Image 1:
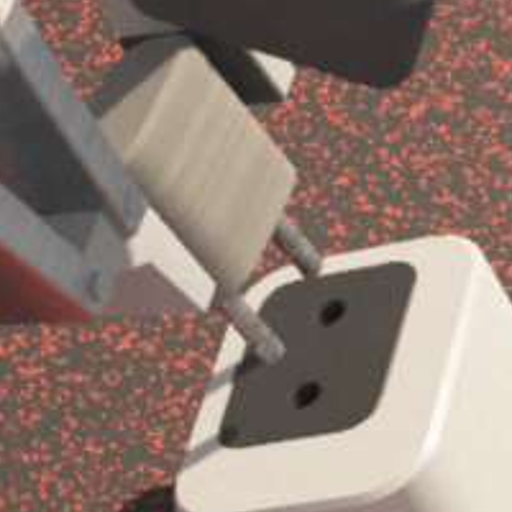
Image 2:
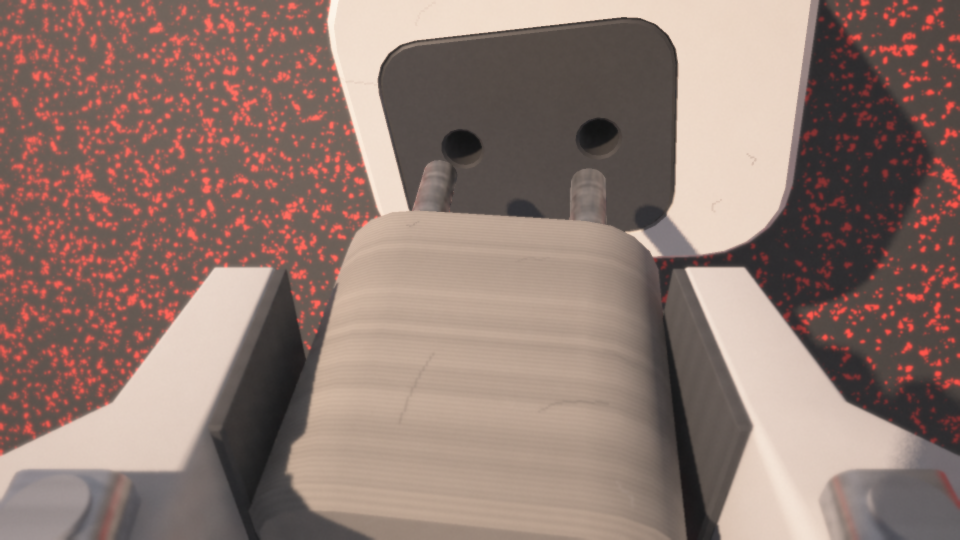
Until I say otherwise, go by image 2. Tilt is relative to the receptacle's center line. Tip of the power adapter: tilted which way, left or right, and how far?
2.5° to the left
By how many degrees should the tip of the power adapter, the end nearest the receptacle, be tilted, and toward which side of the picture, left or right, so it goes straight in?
2.5° to the right
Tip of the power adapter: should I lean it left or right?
Right.
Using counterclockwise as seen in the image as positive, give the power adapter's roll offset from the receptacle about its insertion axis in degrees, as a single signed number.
-8.8
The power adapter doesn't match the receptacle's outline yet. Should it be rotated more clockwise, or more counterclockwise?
It should be rotated more counterclockwise.
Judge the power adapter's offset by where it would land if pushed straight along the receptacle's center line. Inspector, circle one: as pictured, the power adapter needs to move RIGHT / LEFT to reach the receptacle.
Right
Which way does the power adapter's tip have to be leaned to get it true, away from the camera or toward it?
Away
